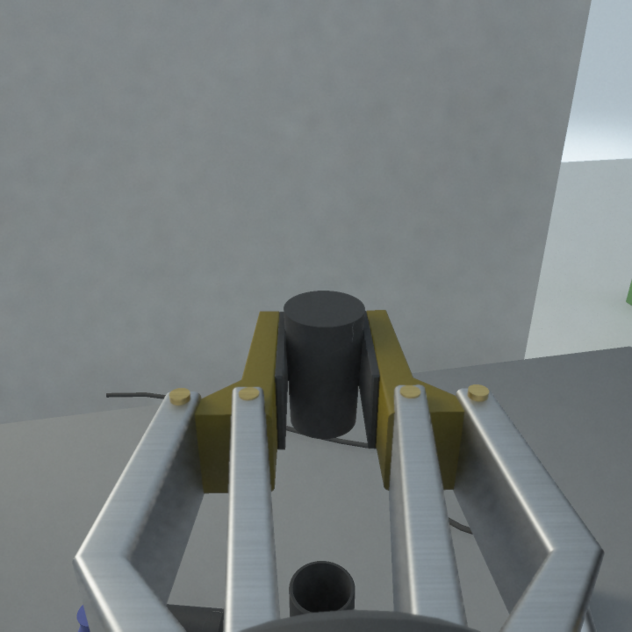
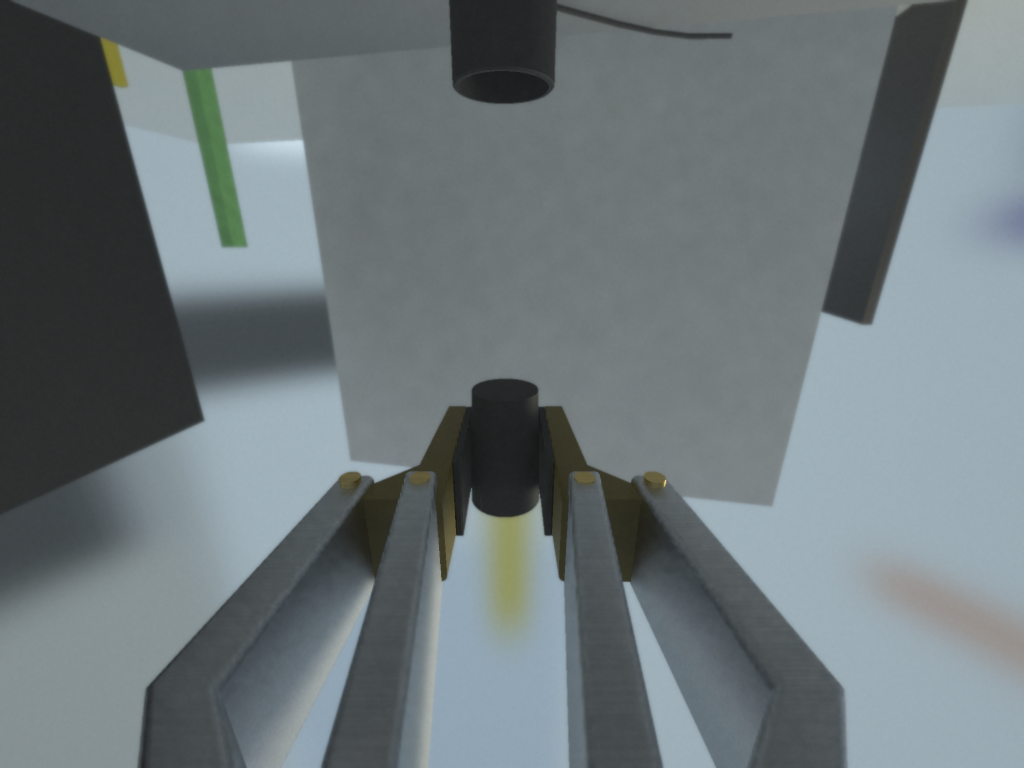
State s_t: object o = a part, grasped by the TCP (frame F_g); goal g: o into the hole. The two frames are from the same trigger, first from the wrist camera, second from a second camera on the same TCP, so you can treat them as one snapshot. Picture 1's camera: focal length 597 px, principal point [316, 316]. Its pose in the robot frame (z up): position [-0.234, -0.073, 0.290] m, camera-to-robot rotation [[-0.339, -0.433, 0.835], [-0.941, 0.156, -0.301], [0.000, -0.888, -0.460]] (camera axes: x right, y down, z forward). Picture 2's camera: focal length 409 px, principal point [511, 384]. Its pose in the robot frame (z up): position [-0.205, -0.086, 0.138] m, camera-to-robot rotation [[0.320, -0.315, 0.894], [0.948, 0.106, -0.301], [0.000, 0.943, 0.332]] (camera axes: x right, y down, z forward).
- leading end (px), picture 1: [323, 418]
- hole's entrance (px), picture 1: [322, 587]
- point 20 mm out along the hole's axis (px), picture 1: [322, 547]
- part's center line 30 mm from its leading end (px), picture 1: [324, 330]
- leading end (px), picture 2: [505, 389]
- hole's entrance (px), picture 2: [503, 88]
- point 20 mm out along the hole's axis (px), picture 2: [504, 182]
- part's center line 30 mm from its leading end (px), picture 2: [505, 476]
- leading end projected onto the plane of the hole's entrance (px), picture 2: [503, 88]
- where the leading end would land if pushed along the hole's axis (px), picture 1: [322, 587]
